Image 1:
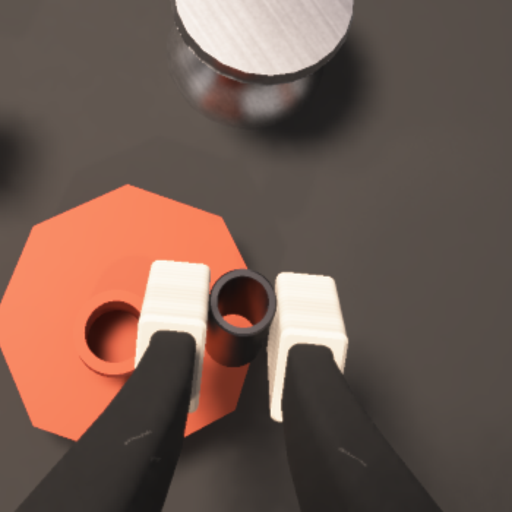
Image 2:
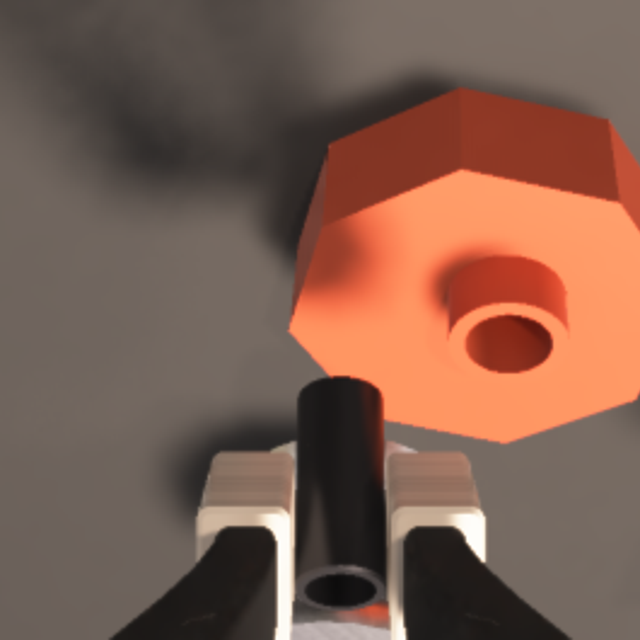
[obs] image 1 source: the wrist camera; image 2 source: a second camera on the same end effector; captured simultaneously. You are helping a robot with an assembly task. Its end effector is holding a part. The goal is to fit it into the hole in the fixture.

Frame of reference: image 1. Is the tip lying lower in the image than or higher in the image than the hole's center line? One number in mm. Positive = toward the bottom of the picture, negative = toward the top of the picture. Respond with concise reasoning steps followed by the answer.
Tip at (233, 337), hole at (115, 331)
Gap along the axis ≈ 8.4 mm
Pushed straight in, it lands at (227, 342)
Its miss has a component of 9.9 px toward the bottom of the picture
Scale that way ≈ 6.43 px/mm
Offset = 9.9 / 6.43 = 1.5 mm
Answer: 1.5
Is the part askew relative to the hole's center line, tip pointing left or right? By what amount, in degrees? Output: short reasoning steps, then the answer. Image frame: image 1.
Tip at (233, 337)
20 mm back along its center line: (242, 302)
If it were straight, that would be at (249, 320)
The difference has a component of 6.8 px left
At about 7.57 px/mm, that's 6.8 / 7.57 = 0.9 mm
Its tail end leans asin(0.9 / 20) = 3° that way, so its tip points right
Answer: Right, 3°
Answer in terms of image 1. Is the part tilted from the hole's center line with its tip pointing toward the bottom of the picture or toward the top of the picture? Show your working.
Tip at (233, 337)
20 mm back along its center line: (242, 302)
If it were straight, that would be at (249, 320)
The difference has a component of 18.2 px toward the top of the picture
At about 7.73 px/mm, that's 18.2 / 7.73 = 2.4 mm
Its tail end leans asin(2.4 / 20) = 7° that way, so its tip points toward the bottom of the picture
Answer: Down
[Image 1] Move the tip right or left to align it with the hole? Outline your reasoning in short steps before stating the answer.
Tip at (233, 337), hole at (115, 331)
Gap along the axis ≈ 8.4 mm
Pushed straight in, it lands at (227, 342)
Its miss has a component of 112.3 px right
Scale that way ≈ 6.3 px/mm
Offset = 112.3 / 6.3 = 17.8 mm
Answer: Left
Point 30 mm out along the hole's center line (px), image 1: (112, 304)
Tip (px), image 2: (340, 400)
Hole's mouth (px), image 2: (508, 344)
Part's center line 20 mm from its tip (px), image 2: (340, 586)
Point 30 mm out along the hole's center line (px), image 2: (520, 598)
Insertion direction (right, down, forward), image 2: [0.06, -0.59, 0.81]
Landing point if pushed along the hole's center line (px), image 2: (344, 337)
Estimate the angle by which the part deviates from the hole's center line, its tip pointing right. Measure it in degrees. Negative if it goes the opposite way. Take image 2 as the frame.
-3
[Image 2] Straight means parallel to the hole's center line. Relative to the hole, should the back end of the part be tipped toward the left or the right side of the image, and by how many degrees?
Toward the left side, 3 degrees
